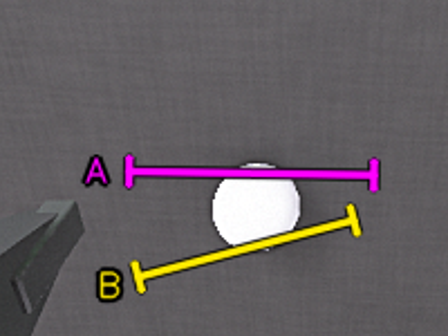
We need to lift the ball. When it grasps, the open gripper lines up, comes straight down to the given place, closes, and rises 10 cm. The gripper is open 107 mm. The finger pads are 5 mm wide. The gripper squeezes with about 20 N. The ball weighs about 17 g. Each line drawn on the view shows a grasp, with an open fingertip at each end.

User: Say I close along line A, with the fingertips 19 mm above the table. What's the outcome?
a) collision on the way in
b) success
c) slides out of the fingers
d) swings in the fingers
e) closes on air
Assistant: c
